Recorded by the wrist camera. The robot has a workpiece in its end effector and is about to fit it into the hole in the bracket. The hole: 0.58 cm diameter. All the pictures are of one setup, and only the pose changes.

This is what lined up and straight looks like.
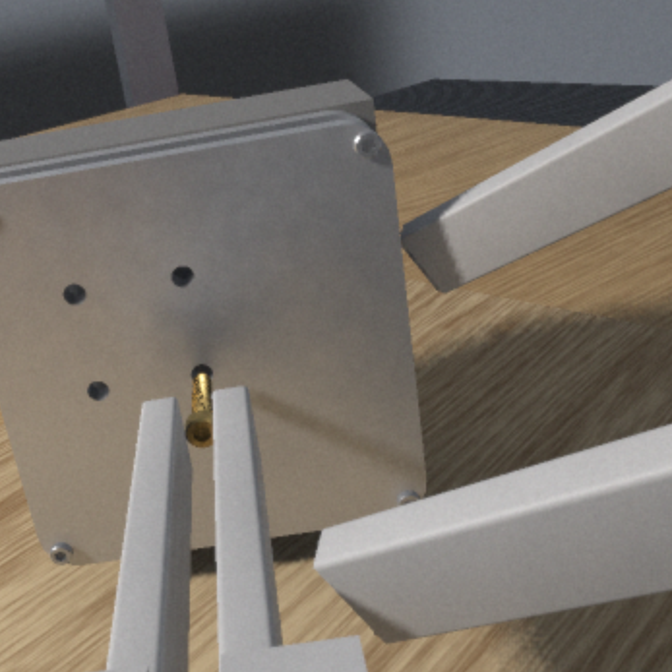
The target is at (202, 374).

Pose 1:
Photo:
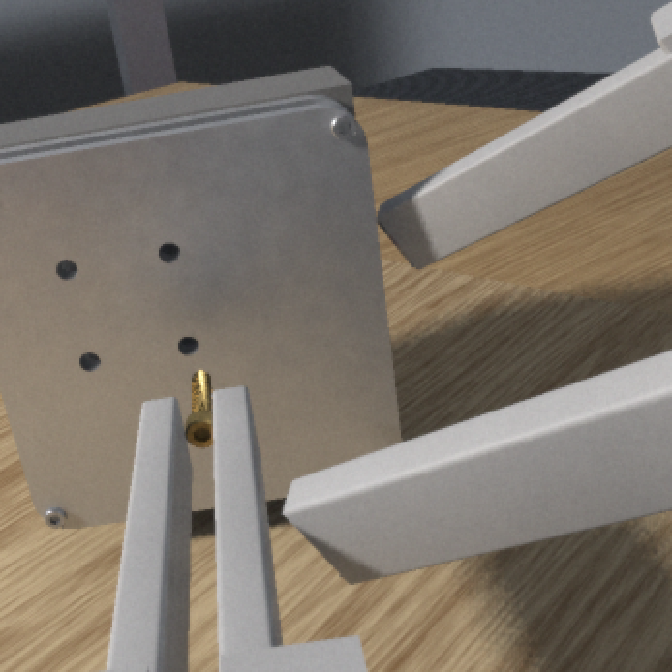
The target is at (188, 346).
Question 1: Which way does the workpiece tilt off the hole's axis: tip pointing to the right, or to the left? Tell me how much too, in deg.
0 degrees
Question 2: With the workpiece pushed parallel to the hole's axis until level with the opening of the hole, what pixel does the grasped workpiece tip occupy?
(201, 348)
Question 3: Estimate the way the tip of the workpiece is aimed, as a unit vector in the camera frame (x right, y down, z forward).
[-0.01, -0.36, 0.93]

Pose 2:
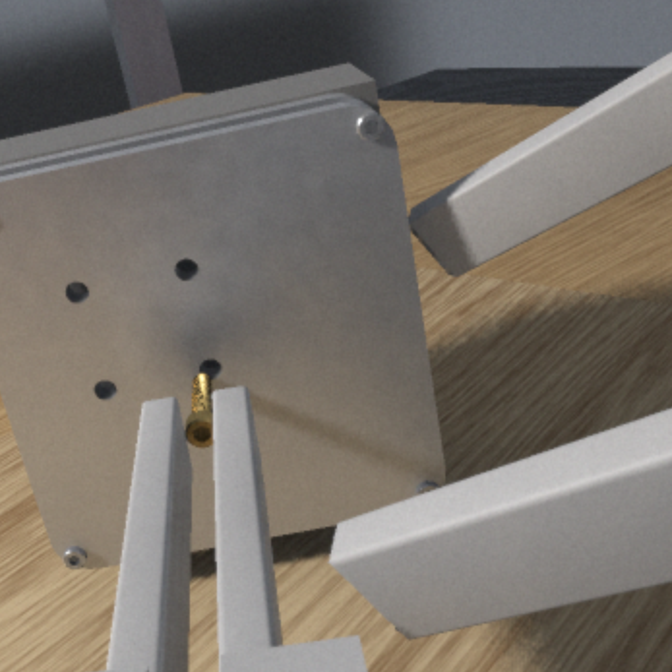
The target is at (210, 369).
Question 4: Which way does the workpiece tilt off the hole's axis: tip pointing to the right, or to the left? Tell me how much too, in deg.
0 degrees
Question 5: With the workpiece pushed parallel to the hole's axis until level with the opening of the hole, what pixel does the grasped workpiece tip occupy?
(202, 381)
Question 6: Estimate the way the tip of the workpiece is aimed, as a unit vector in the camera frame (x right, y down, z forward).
[0.00, -0.31, 0.95]

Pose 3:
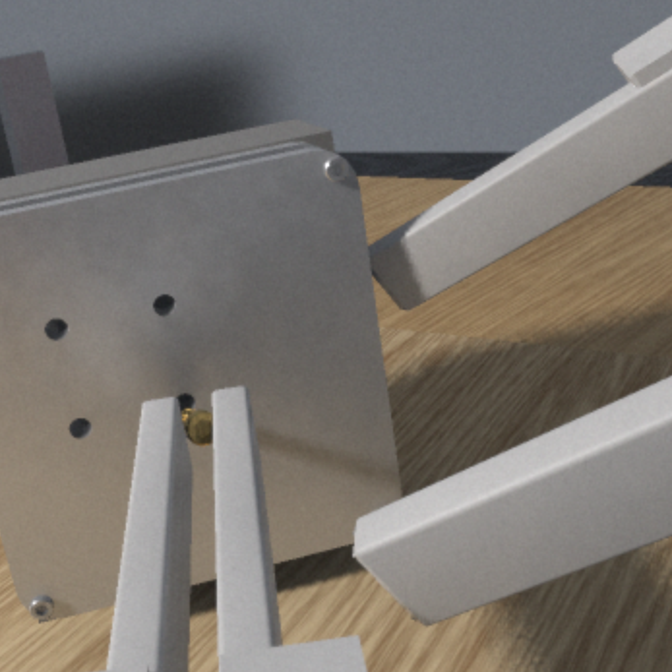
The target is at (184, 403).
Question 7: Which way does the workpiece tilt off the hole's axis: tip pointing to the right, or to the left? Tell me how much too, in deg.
6 degrees left
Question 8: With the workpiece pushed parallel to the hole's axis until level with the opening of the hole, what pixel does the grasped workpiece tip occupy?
(186, 409)
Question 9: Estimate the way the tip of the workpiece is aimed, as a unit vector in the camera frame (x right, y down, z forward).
[-0.15, 0.12, 0.98]

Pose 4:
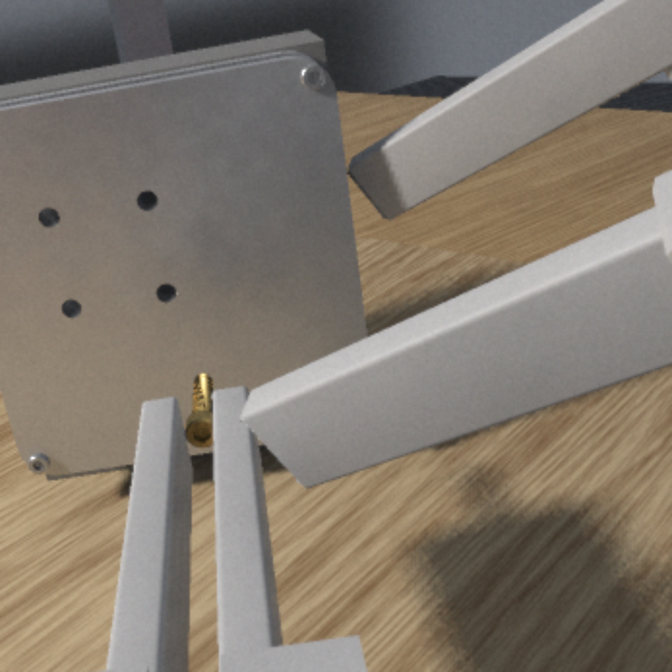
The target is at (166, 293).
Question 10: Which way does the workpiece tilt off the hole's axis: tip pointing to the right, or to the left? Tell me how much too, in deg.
0 degrees
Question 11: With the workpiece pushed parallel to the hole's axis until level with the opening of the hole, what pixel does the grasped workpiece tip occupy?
(203, 334)
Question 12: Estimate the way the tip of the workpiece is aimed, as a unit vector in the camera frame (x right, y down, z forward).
[0.01, -0.32, 0.95]

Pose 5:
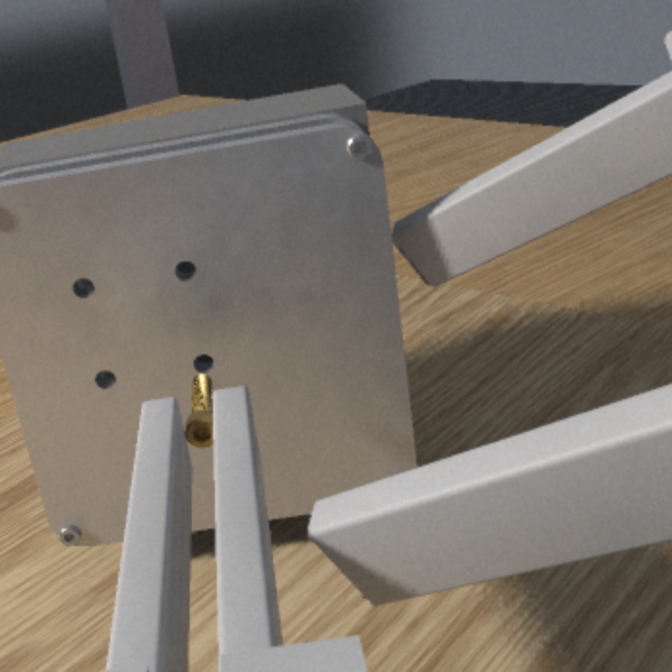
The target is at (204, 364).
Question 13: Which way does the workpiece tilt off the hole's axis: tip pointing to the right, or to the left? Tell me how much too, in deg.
0 degrees
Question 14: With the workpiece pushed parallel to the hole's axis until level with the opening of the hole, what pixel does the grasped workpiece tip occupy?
(202, 354)
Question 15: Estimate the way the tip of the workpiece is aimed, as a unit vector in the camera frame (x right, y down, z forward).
[0.00, -0.31, 0.95]
